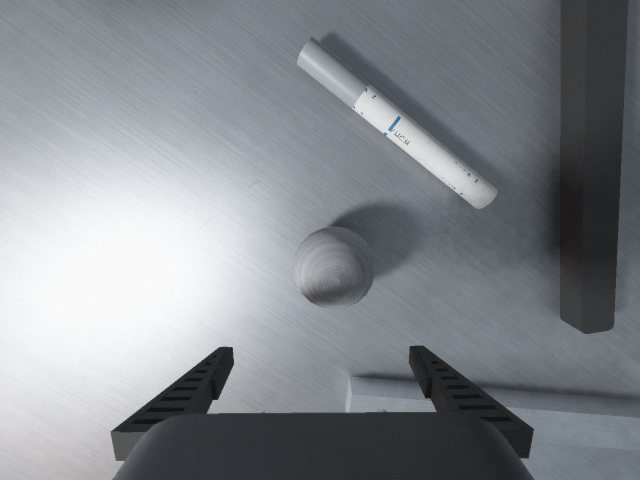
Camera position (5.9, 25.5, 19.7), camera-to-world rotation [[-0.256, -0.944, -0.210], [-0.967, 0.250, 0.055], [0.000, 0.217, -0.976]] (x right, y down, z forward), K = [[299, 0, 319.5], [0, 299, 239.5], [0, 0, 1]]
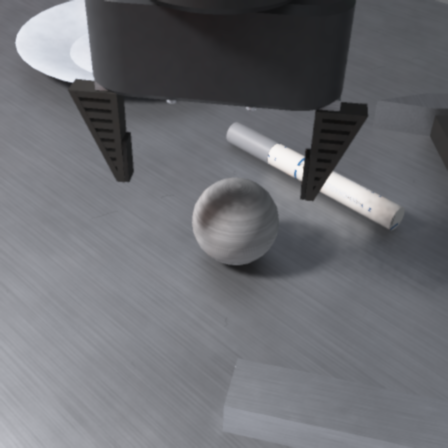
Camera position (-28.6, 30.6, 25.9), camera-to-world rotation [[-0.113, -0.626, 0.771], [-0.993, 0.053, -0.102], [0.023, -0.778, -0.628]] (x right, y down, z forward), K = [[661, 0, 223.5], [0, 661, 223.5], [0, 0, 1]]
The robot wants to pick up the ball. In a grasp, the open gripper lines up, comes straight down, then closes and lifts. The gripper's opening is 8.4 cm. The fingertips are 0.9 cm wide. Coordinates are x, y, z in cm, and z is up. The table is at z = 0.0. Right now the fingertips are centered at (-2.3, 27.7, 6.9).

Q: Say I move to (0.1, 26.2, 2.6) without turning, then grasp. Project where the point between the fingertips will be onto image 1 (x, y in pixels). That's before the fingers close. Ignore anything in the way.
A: (333, 272)

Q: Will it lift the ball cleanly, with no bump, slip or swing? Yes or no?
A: Yes

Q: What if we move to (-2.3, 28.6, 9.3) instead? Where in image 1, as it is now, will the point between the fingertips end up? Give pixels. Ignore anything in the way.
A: (298, 396)

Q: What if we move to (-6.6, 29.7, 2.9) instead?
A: (307, 382)
